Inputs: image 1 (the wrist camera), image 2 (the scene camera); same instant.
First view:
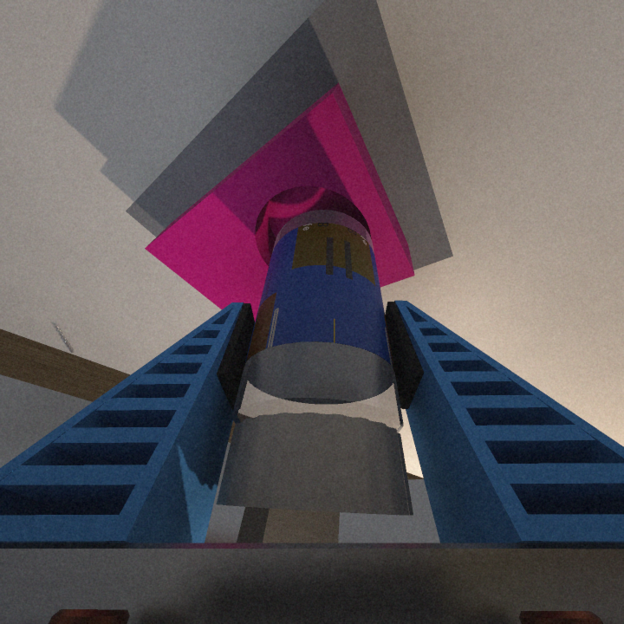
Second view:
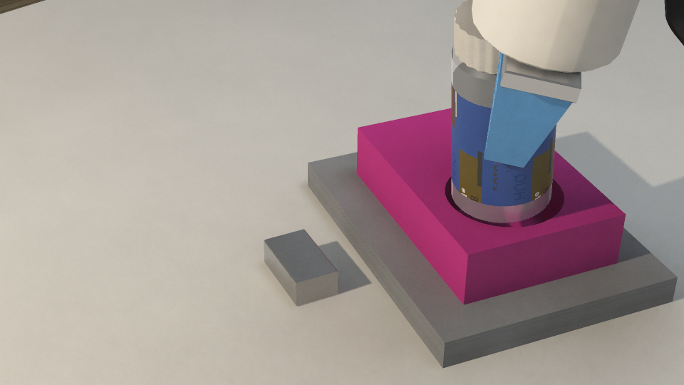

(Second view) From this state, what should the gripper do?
Tilt the held component's back end 3° right and 5° away from the camera, pivoting on its leading end. Move the held component 4.5 mm away from the camera. Then slide it straight in.
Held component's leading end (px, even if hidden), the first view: (323, 252)
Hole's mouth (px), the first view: (312, 246)
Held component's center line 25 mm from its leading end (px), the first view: (321, 303)
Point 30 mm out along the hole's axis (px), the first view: (297, 303)
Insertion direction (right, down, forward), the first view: [0.13, -0.74, 0.67]
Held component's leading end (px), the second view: (500, 195)
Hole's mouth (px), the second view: (504, 193)
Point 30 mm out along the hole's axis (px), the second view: (511, 122)
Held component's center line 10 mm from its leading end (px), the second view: (501, 173)
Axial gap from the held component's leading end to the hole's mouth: 1.8 mm
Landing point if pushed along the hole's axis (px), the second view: (500, 199)
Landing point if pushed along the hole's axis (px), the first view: (323, 249)
